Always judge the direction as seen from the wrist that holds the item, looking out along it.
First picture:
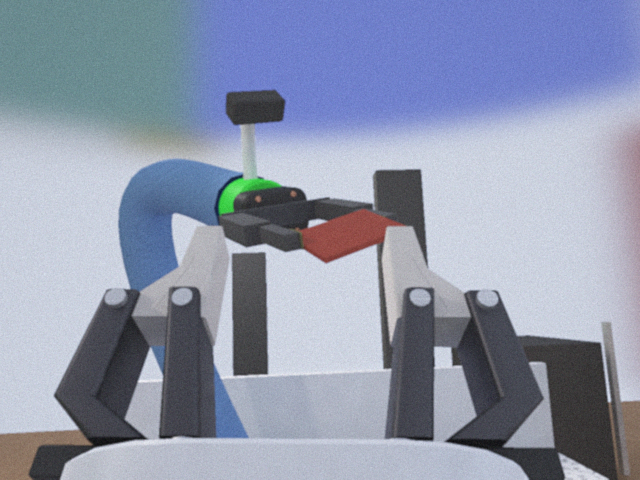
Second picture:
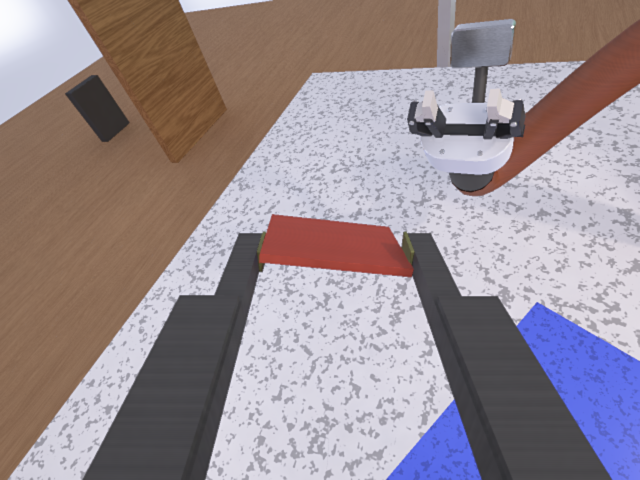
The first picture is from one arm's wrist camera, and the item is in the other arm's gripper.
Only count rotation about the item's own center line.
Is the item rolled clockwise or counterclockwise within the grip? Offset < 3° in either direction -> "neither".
Clockwise
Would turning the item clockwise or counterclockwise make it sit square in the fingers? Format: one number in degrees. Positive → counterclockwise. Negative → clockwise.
7
